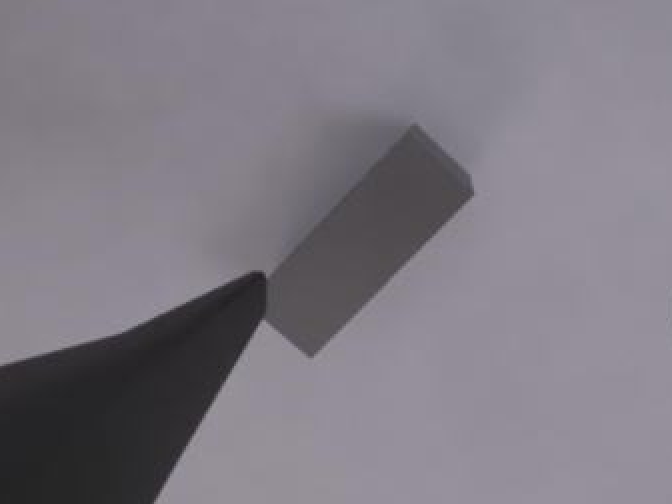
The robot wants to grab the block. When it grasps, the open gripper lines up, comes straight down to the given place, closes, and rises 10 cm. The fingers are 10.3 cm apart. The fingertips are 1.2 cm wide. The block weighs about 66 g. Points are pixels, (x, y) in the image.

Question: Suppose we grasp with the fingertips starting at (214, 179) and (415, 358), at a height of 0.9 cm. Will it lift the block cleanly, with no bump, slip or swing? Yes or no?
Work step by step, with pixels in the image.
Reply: Way in: clear.
The fingers overlap it by 2.2 cm from their tips.
Width at the pads: 2.8 cm
Once gripped, the pads press on it head-on.
Weight: about 66 g
Center of mass: (365, 235), 2.6 cm horizontally from the middle of where it's gripped
The pads can hold that.
Answer: Yes
